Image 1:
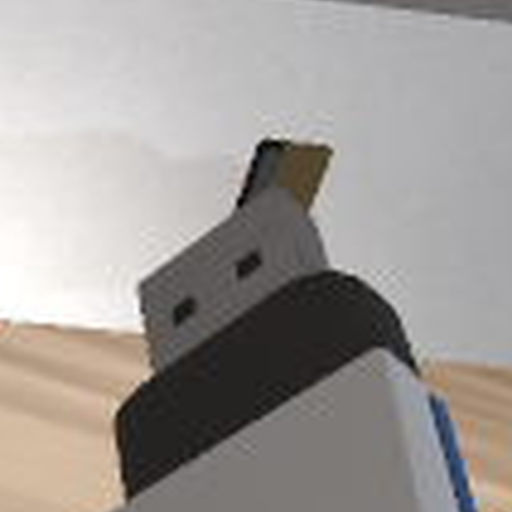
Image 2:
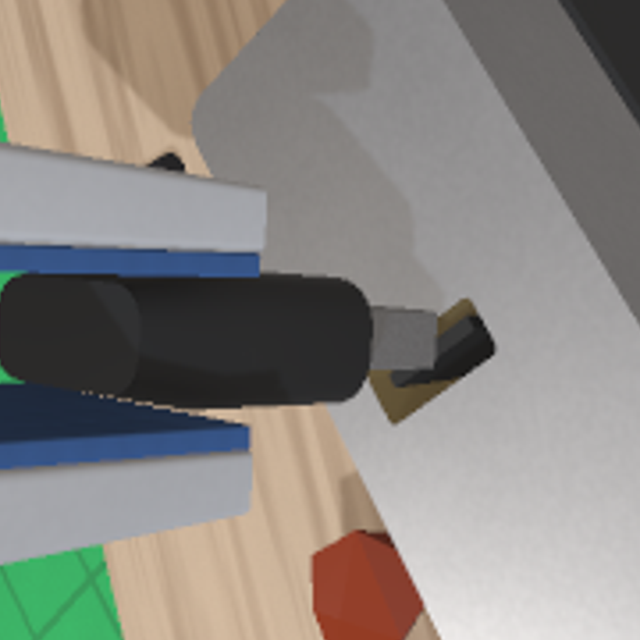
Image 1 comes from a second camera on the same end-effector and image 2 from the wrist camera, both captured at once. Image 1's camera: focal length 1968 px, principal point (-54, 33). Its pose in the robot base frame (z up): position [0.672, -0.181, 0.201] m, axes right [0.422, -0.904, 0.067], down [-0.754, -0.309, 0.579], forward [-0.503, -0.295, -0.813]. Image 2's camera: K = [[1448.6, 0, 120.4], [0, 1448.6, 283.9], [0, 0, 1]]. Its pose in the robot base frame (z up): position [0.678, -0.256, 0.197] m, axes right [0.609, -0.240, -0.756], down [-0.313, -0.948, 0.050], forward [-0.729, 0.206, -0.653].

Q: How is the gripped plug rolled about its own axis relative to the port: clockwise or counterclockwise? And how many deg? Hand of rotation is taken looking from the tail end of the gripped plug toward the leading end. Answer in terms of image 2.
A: clockwise, 35.9 degrees

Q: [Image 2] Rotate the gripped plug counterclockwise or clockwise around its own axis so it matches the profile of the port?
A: counterclockwise

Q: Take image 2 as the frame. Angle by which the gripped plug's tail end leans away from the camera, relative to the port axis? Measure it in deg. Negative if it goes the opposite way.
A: -2.0

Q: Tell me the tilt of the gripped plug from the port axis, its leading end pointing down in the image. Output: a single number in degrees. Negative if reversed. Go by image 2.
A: 3.9

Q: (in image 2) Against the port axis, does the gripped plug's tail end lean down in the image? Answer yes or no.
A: no

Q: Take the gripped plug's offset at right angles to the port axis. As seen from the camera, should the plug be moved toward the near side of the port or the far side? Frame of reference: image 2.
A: near

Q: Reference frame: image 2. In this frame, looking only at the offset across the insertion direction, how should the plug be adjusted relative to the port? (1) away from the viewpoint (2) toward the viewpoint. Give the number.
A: 2

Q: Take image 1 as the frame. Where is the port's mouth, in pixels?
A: (270, 215)

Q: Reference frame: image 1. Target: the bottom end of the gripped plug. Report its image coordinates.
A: (224, 252)

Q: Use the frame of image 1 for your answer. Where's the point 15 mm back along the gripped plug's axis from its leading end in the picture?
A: (262, 407)

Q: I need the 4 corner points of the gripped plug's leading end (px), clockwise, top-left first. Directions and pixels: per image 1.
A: (133, 283), (274, 180), (317, 220), (177, 320)

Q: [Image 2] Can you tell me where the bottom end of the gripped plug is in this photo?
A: (376, 333)

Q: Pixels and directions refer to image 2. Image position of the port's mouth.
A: (429, 363)

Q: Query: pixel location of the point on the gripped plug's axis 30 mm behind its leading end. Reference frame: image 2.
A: (99, 333)

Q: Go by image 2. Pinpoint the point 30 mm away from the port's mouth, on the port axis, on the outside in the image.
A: (156, 400)

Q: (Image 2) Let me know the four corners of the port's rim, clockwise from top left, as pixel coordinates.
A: (364, 373), (468, 294), (499, 351), (392, 428)

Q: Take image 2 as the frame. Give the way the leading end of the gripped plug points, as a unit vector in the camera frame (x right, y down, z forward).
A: [0.74, 0.02, 0.67]

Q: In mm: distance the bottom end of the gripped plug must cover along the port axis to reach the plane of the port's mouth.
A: 3.3 mm

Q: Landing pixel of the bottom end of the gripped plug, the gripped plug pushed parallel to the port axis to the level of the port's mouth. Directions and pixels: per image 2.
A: (402, 330)

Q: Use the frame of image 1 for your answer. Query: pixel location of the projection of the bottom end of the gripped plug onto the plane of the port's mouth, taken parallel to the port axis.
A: (215, 219)
